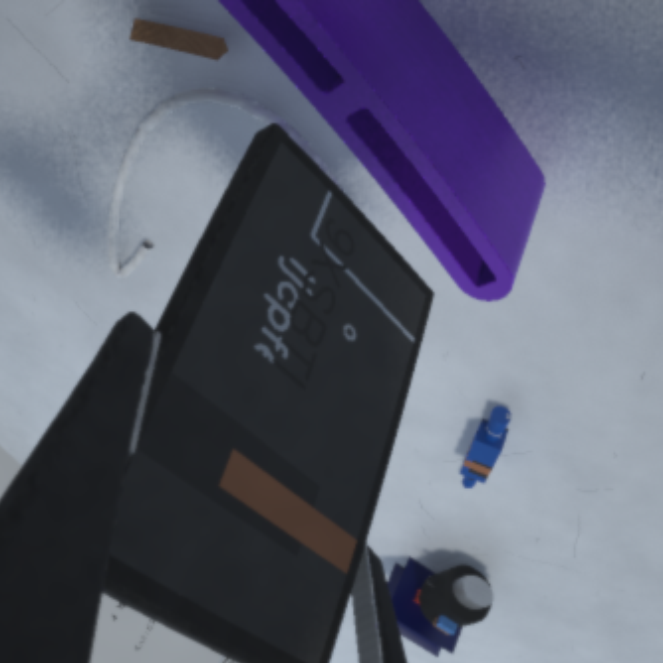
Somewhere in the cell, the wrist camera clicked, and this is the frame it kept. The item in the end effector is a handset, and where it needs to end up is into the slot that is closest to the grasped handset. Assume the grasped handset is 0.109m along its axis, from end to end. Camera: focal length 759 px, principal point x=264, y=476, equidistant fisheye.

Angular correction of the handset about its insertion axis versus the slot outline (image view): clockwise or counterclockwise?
counterclockwise
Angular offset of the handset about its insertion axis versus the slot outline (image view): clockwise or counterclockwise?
clockwise
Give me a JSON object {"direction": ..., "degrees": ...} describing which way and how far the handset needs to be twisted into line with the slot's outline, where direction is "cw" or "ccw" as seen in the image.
{"direction": "ccw", "degrees": 3}
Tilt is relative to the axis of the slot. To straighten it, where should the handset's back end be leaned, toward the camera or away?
It should be leaned toward the camera.
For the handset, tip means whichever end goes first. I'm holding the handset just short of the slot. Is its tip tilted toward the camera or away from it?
Toward the camera.
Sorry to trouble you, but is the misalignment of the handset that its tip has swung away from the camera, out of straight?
No
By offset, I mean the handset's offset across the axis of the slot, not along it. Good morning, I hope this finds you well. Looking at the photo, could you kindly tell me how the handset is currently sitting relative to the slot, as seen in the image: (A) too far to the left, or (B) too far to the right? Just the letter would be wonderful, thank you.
A
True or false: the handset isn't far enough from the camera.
True
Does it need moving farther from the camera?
Yes.
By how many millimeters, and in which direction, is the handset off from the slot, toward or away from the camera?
9.1 mm toward the camera
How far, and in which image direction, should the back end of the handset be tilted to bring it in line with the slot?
8° to the left
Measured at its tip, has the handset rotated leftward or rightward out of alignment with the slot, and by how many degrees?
Leftward, 8°
